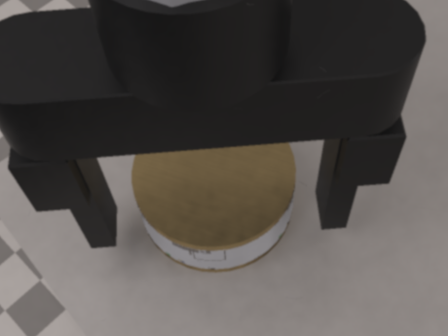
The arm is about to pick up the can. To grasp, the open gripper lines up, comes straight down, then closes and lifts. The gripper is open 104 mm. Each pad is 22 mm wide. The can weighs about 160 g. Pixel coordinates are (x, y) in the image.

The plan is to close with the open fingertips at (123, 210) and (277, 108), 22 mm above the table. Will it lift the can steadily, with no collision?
Yes
